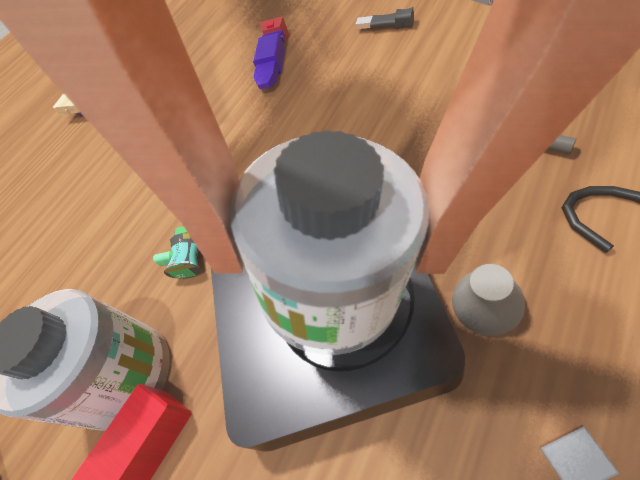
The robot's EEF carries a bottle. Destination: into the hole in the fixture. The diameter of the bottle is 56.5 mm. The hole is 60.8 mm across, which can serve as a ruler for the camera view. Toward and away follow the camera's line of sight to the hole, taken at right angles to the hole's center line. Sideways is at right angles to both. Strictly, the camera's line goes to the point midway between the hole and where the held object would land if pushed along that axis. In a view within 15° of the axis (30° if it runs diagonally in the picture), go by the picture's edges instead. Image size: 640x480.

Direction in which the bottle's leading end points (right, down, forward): [0.02, 0.54, 0.84]
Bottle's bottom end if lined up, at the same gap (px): (329, 276)

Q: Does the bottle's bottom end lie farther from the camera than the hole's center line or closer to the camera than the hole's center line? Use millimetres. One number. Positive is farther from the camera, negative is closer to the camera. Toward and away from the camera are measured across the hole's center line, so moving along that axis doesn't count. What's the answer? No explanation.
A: -4.0

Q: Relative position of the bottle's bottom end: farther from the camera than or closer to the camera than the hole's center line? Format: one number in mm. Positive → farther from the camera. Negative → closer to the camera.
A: -4.0
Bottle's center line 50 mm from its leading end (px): (328, 212)
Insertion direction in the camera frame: [0.28, 0.51, 0.81]
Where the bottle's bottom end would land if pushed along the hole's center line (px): (342, 308)
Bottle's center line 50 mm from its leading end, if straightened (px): (286, 217)

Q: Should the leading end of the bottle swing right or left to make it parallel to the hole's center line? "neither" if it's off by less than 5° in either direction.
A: Right

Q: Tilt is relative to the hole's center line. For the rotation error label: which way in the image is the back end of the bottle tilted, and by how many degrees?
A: Right, 13°
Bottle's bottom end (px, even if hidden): (328, 286)
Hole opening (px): (342, 299)
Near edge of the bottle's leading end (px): (361, 343)
